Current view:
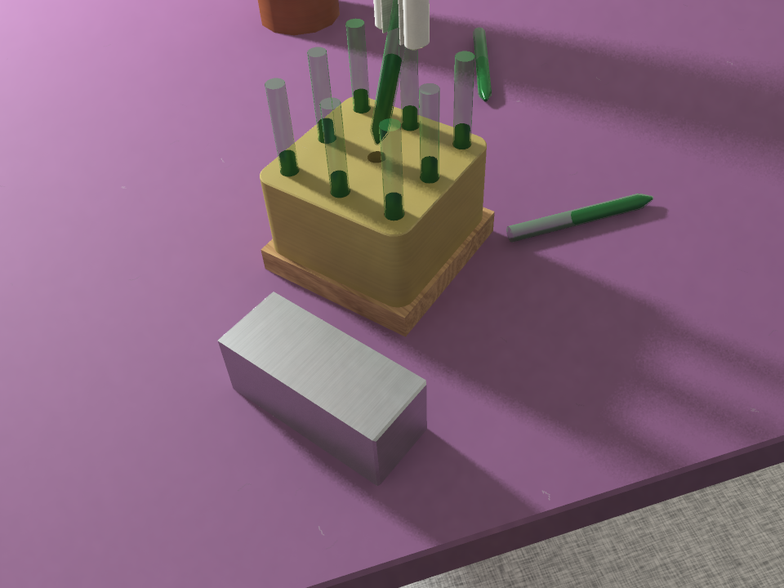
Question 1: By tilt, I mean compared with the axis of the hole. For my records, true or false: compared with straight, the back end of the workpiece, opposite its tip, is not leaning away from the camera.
True
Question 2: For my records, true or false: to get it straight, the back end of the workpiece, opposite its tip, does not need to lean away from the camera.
False
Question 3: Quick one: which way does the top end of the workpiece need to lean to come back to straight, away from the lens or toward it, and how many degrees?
Away from the lens, 5.5°
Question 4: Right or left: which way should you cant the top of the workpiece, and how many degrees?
Left, 11.1 degrees
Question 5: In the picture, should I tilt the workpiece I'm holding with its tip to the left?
No
